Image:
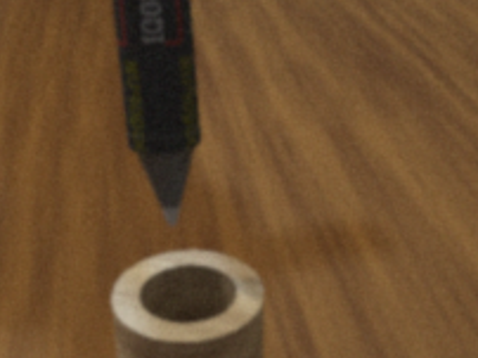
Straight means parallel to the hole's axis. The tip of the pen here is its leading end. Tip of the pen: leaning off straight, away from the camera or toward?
Toward
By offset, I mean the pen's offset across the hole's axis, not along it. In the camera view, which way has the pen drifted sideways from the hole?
To the left
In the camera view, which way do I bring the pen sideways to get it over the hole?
To the right
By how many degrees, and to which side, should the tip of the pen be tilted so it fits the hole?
2° to the left
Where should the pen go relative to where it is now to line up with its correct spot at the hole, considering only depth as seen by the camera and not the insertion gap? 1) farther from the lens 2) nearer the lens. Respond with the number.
2
